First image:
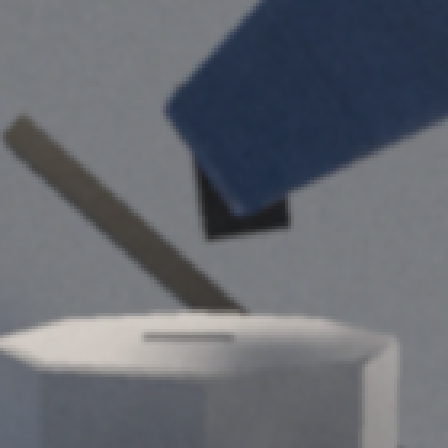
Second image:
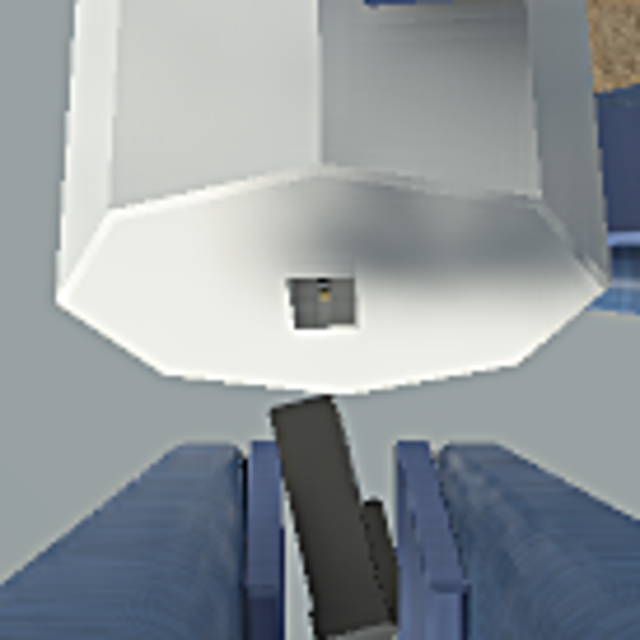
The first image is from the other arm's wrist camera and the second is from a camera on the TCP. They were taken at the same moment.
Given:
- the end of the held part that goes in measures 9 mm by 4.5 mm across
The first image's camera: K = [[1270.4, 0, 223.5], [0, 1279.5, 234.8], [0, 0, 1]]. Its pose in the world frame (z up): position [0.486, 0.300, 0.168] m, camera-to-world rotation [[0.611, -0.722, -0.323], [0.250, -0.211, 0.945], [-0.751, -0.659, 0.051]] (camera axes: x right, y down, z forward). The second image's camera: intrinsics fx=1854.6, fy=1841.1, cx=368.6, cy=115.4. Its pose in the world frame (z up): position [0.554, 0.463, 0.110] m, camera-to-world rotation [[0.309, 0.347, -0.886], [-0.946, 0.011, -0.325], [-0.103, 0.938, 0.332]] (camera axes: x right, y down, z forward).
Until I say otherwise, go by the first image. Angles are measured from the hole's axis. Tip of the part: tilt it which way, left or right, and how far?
7° to the left
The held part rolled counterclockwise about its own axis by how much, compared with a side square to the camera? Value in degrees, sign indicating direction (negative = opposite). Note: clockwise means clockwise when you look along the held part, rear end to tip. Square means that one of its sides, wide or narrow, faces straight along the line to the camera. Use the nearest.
6
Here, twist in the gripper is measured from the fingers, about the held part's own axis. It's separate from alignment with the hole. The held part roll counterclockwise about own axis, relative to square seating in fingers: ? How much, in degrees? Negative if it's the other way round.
7
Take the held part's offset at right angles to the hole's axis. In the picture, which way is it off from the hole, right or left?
right
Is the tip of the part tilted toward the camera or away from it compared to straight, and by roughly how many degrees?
Away from the camera, 13°
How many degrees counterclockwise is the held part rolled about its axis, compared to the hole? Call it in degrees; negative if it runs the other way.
3
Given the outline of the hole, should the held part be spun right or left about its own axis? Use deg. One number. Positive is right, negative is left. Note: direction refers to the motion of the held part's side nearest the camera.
-3
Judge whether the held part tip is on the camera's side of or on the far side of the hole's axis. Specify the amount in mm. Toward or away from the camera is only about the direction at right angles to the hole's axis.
1.3 mm to the far side
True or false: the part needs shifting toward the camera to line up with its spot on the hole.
True
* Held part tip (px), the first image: [246, 230]
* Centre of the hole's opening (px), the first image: [188, 336]
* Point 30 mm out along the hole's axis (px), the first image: [189, 42]
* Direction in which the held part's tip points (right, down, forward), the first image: [0.12, 0.95, 0.28]
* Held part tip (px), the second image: [306, 412]
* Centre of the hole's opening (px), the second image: [323, 303]
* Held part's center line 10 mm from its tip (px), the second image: [338, 553]
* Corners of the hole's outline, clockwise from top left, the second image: [286, 279], [354, 277], [358, 327], [294, 329]
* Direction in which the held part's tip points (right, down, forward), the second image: [-0.23, -0.90, 0.36]
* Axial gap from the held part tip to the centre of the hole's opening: 10.9 mm
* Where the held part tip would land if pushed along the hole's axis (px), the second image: [305, 271]
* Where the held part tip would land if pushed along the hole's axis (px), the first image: [245, 334]
